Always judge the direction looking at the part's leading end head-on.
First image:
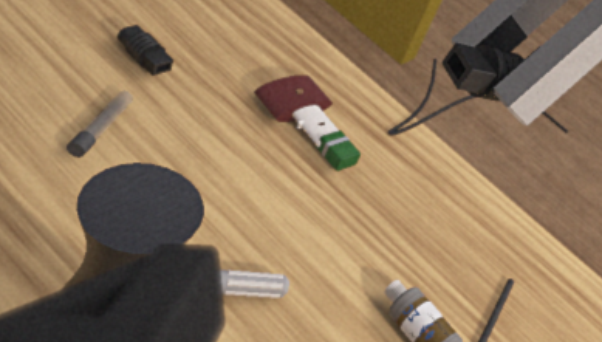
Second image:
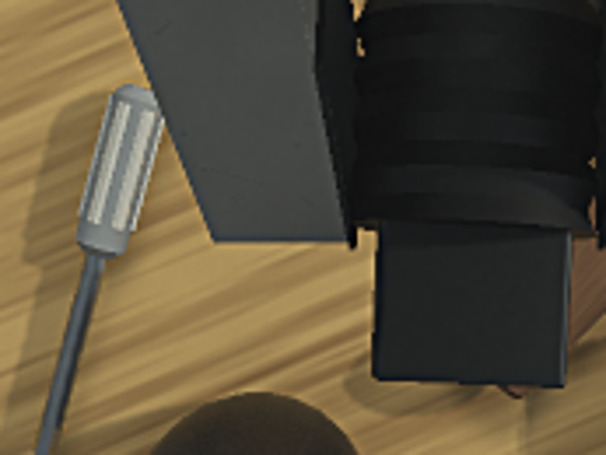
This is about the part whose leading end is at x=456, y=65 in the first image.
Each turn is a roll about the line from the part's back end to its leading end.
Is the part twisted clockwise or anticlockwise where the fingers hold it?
Clockwise
